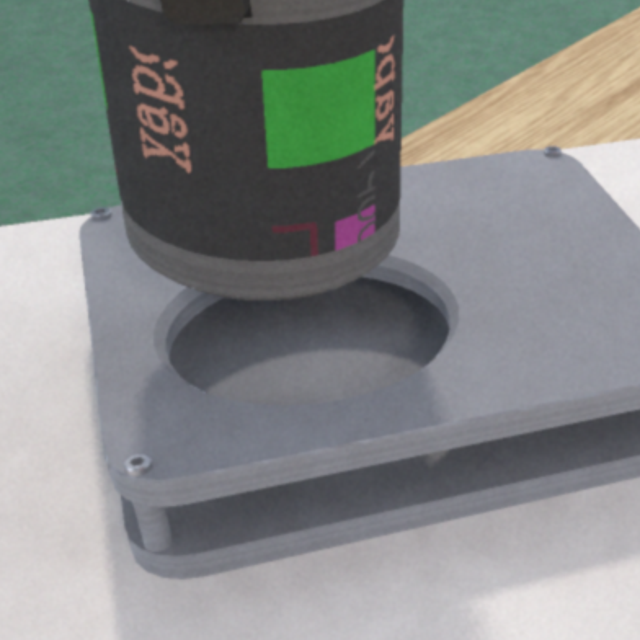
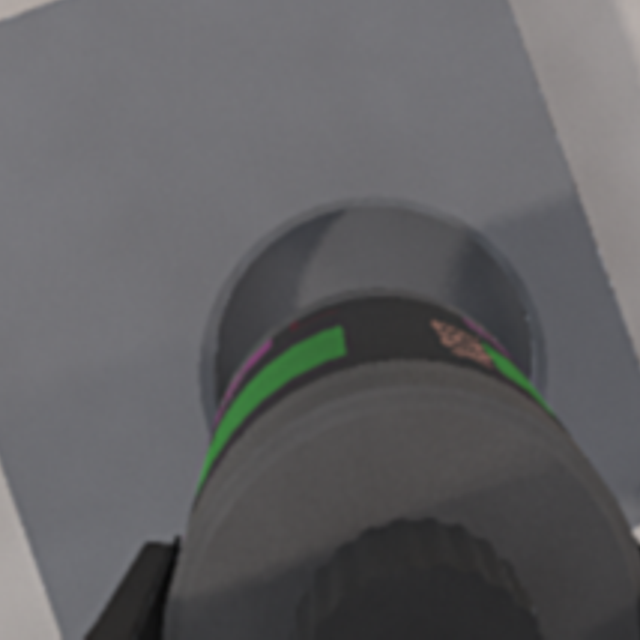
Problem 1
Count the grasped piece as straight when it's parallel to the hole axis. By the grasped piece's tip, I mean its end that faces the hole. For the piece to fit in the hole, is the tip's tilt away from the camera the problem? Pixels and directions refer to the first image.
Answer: Yes

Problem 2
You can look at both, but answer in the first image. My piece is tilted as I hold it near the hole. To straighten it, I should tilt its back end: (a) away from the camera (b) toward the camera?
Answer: a

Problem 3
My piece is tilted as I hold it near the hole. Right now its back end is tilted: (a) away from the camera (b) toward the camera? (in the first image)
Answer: b

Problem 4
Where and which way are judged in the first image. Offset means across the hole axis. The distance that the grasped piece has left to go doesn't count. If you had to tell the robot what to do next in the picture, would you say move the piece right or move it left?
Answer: I'd say move it right.

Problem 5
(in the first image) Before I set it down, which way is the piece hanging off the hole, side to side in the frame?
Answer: Left

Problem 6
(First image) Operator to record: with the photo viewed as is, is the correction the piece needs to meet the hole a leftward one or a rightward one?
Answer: Rightward

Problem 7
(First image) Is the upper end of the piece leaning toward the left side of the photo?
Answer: No
